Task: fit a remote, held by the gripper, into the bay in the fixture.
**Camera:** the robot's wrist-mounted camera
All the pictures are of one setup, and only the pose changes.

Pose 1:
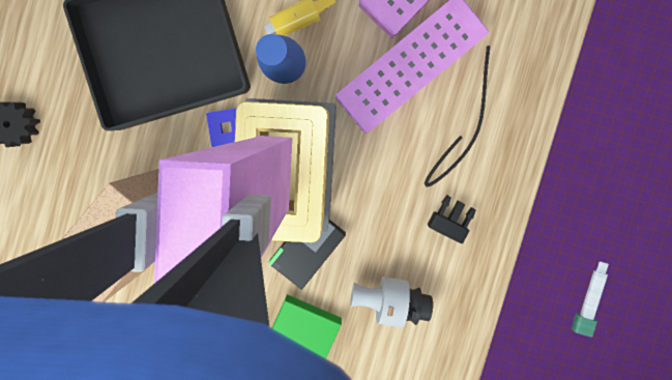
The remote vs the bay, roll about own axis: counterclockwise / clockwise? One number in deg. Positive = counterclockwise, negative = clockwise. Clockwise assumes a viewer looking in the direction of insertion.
0
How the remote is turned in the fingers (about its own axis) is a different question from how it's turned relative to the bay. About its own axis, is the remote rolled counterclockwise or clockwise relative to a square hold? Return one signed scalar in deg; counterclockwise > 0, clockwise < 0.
0
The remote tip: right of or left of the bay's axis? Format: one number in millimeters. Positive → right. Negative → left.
0.0
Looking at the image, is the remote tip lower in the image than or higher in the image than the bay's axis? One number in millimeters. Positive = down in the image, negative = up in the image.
0.0
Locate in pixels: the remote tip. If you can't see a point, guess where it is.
(275, 172)
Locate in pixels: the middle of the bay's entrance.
(276, 171)
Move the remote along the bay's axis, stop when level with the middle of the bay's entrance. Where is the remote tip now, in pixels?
(276, 171)

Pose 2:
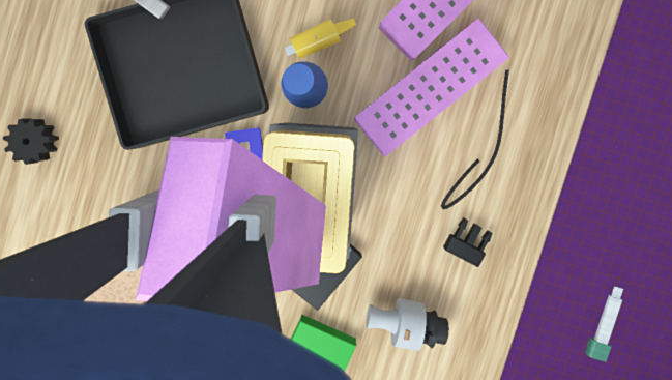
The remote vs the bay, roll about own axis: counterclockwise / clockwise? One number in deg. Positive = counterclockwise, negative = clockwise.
1
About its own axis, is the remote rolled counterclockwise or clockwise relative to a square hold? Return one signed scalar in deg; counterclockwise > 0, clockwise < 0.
-2
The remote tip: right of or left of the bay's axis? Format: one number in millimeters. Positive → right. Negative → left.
3.7
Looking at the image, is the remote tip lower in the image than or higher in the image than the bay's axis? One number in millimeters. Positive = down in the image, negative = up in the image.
19.6
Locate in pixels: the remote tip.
(307, 242)
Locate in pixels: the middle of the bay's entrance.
(302, 202)
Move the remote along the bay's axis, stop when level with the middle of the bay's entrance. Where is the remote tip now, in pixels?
(309, 236)

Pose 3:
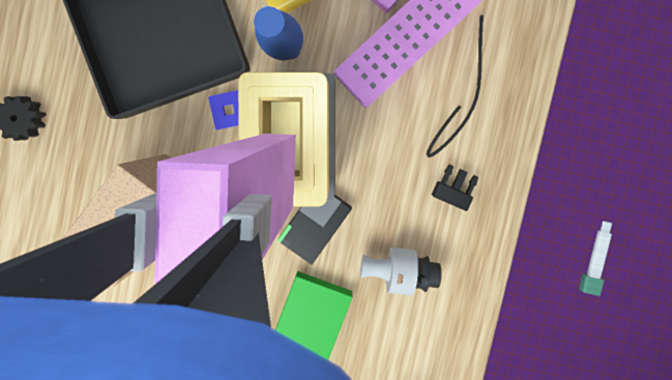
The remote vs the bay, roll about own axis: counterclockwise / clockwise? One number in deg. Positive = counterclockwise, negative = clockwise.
-2
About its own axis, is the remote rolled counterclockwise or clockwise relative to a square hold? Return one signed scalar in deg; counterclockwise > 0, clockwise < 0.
1
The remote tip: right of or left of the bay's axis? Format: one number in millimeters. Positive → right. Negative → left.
0.7
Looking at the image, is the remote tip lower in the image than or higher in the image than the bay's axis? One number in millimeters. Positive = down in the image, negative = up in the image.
17.1
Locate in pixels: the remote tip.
(279, 170)
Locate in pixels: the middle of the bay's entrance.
(280, 138)
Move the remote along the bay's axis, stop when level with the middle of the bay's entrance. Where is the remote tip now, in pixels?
(282, 167)

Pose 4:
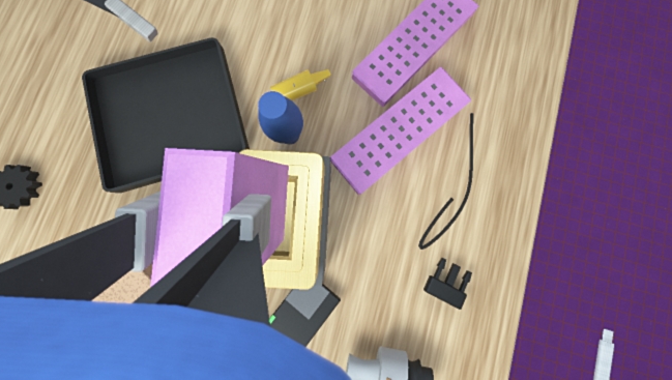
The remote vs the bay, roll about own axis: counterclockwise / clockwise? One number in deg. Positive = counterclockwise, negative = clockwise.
0
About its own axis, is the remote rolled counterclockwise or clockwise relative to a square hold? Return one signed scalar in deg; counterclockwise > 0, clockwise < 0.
0
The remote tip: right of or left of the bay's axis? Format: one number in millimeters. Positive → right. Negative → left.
0.6
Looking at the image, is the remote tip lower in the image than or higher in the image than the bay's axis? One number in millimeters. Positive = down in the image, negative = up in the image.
-8.2
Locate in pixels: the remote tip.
(270, 201)
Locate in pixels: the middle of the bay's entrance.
(273, 216)
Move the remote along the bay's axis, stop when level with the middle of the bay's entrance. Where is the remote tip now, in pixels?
(274, 202)

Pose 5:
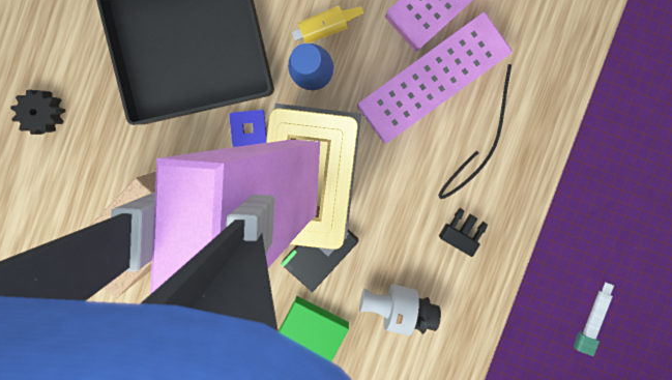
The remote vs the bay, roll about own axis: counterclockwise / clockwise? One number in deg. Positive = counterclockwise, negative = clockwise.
4
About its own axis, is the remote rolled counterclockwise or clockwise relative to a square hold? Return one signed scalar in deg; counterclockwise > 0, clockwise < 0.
0
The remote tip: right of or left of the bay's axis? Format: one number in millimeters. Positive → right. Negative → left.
0.3
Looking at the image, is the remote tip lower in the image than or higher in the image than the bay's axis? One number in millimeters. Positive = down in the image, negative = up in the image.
-2.6
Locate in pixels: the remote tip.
(303, 176)
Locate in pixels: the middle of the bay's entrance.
(304, 178)
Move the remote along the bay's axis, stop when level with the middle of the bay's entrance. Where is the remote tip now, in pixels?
(305, 173)

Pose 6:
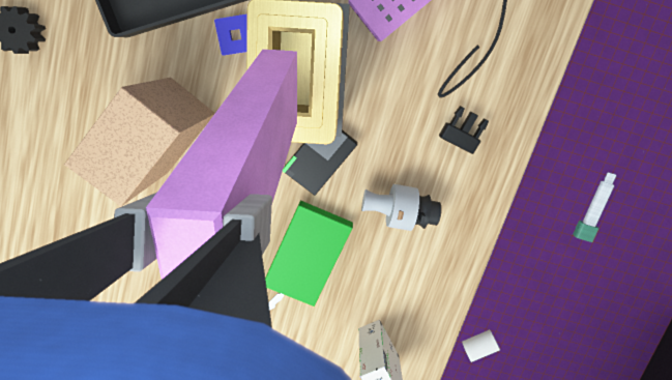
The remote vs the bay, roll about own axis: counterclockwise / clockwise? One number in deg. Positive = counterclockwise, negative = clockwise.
0
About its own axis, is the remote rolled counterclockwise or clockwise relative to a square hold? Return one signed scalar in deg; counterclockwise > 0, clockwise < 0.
0
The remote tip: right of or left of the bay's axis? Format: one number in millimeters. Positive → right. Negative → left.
-3.5
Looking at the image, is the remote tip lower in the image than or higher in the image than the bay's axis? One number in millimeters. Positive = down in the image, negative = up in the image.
6.4
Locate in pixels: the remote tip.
(281, 86)
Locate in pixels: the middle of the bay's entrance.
(290, 72)
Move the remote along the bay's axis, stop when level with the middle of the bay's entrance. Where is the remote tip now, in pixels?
(284, 84)

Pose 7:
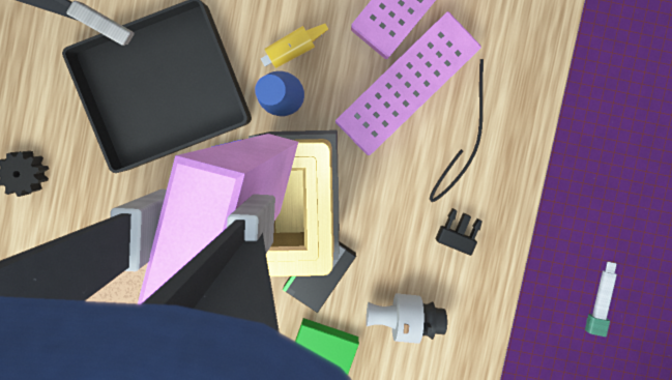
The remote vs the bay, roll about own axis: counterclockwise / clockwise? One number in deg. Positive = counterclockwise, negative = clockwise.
-16
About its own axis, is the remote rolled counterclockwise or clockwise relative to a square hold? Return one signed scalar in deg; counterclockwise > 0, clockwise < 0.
-12
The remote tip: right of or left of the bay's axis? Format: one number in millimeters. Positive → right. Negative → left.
-4.3
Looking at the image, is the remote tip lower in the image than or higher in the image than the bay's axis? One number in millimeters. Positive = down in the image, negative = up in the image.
-23.2
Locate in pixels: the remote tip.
(274, 172)
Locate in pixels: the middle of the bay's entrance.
(284, 209)
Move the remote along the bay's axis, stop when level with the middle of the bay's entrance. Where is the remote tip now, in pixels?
(277, 170)

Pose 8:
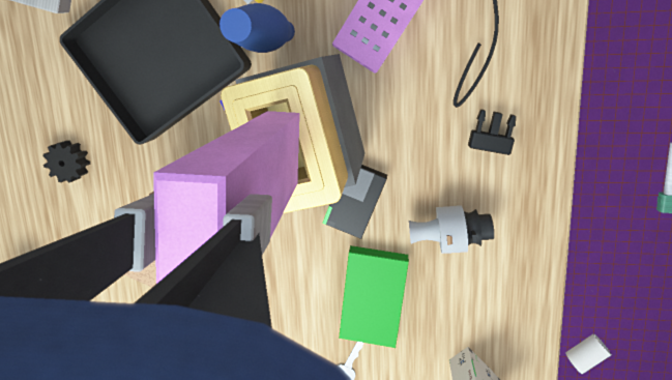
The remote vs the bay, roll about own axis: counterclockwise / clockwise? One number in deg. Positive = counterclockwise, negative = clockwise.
-17
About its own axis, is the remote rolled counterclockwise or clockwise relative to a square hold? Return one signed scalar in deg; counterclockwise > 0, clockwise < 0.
0
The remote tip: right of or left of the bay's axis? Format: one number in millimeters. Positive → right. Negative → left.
3.4
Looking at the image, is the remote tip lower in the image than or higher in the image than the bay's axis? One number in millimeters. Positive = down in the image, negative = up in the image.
0.7
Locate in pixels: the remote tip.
(283, 147)
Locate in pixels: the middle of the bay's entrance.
(278, 145)
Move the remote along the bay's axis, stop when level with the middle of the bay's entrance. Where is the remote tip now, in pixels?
(284, 147)
